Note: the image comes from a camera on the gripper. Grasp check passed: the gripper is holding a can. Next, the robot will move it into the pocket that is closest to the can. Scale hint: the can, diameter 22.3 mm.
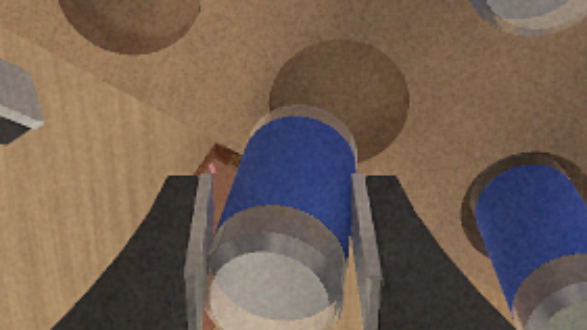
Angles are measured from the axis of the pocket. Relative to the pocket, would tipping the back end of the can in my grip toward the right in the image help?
Yes
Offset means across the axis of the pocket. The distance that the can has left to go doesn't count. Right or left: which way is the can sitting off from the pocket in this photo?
left
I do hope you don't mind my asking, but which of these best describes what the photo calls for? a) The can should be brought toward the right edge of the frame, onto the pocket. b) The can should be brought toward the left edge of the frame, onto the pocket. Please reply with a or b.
a
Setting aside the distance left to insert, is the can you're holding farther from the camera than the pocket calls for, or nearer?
Farther
